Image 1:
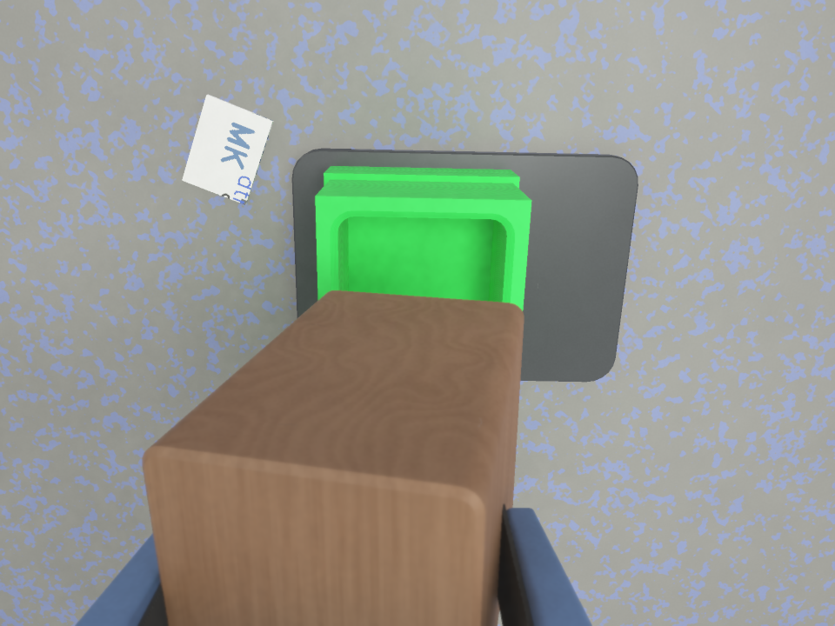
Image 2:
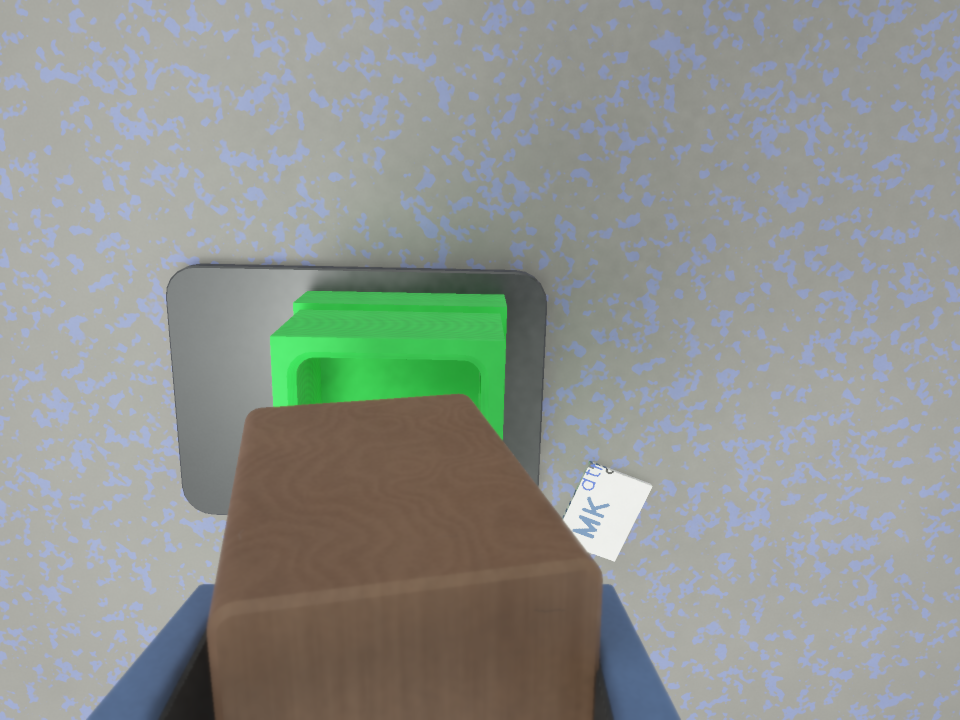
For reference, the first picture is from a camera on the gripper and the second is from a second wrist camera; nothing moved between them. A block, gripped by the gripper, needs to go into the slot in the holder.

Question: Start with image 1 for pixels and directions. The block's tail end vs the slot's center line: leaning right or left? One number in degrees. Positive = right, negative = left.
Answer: -13

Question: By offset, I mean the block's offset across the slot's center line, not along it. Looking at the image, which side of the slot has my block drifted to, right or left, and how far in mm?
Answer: Left, 0.8 mm

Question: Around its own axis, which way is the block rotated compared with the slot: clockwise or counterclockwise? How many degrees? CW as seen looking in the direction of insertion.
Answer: 1° counterclockwise

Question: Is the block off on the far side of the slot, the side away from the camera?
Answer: Yes

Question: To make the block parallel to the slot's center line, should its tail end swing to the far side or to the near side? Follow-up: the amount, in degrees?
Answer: 0°
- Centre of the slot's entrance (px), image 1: x=420, y=319
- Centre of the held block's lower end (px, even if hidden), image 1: x=420, y=410
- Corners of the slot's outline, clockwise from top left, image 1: x=336, y=217, x=509, y=221, x=495, y=411, x=339, y=408
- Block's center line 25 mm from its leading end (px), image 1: x=393, y=470
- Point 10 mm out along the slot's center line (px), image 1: x=420, y=331
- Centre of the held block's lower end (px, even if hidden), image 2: x=367, y=528
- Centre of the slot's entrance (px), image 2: x=388, y=468
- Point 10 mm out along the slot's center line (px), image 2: x=384, y=484
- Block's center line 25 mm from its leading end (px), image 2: x=380, y=595
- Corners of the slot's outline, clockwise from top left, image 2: x=293, y=359, x=481, y=362, x=476, y=569, x=302, y=566
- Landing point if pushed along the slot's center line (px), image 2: x=390, y=446
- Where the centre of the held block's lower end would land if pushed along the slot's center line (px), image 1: x=418, y=338
